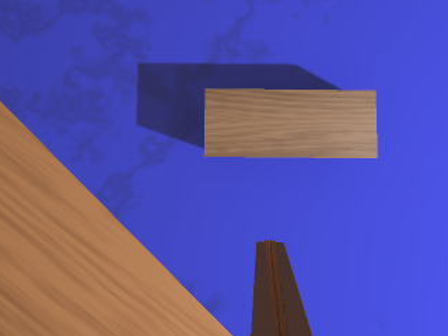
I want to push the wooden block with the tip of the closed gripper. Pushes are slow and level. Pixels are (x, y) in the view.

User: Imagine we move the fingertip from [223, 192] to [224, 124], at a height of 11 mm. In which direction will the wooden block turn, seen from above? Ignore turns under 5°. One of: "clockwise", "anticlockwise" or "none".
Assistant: clockwise
